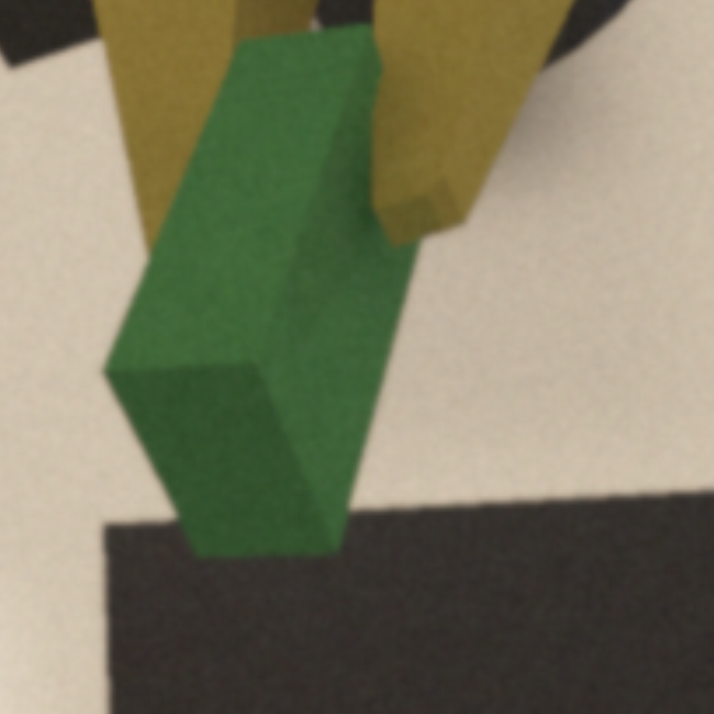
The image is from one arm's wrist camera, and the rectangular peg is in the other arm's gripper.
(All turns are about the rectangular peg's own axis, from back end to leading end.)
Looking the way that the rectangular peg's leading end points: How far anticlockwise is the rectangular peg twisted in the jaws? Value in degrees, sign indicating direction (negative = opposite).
7
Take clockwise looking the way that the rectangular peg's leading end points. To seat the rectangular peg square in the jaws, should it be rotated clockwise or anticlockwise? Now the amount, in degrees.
7 deg clockwise
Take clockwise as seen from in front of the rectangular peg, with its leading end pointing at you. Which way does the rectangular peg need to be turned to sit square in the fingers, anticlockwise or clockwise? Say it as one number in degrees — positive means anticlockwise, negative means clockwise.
7
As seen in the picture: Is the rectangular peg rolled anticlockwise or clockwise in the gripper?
clockwise
